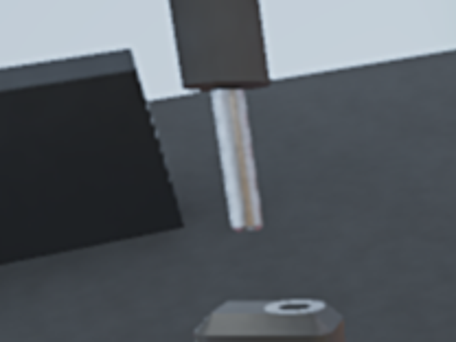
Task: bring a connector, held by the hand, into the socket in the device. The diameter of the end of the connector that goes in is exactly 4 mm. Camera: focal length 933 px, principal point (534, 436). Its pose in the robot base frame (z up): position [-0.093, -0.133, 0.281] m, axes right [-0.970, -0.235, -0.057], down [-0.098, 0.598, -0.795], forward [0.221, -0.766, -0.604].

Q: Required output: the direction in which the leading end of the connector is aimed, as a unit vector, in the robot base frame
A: [-0.11, 0.36, -0.93]
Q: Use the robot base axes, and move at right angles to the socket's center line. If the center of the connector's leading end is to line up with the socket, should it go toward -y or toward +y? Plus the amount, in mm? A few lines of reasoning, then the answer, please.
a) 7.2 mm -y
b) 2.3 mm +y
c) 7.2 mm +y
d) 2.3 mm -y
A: Move to the right ≈ 5.0 mm, along [-0.87, -0.48, -0.13]
Move further from the camera ≈ -0.1 mm, along [0.50, -0.83, -0.26]
y: 5.0 × -0.48 + -0.1 × -0.83 = -2.3 mm
=> d
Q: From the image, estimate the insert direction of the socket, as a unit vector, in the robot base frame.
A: [-0.01, 0.29, -0.96]
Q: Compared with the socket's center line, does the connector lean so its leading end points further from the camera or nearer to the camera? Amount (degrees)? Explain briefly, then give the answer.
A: If it were straight, the connector would be seen about 82° from end-on
It's seen about 89° from end-on
Its back end leans 89 - 82 = 7° further from the camera, so its leading end points nearer to the camera
=> Nearer, 7°
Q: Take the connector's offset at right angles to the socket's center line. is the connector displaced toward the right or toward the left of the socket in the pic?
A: toward the left
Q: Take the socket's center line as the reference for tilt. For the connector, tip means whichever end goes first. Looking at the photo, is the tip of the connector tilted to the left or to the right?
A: To the right.
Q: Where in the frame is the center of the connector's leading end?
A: (248, 230)
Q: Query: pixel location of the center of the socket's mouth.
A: (294, 307)
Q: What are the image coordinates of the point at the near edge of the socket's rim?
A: (295, 310)
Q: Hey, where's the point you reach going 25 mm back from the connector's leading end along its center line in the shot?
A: (218, 27)
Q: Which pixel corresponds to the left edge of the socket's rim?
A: (277, 308)
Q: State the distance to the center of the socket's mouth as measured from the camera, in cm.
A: 13.4 cm
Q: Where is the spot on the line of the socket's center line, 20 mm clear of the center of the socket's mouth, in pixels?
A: (280, 155)
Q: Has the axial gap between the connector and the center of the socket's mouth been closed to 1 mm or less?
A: No
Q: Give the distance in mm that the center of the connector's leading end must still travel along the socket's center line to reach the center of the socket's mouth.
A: 10.6 mm
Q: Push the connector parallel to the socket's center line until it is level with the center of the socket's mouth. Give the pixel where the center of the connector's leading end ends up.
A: (256, 309)
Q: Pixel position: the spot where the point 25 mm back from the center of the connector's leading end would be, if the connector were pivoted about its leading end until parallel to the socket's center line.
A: (226, 24)
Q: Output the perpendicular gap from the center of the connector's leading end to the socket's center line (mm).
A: 5.0 mm
